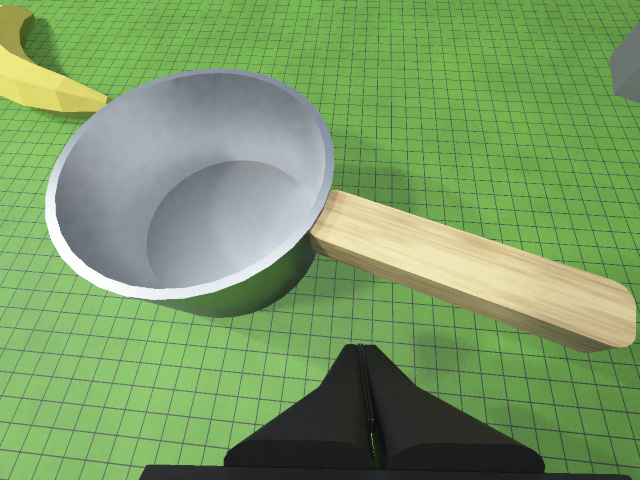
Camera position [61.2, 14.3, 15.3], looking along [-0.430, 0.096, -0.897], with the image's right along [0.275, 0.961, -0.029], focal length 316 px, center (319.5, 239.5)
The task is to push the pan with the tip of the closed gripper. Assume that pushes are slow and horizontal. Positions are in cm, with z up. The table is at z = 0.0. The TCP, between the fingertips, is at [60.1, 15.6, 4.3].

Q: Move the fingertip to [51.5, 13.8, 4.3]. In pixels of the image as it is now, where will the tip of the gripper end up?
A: [256, 165]

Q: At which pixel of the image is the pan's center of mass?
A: [234, 212]

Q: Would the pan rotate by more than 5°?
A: Yes

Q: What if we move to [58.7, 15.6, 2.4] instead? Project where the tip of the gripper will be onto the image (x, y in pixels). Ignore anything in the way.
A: [344, 319]

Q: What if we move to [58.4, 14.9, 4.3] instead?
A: [323, 306]
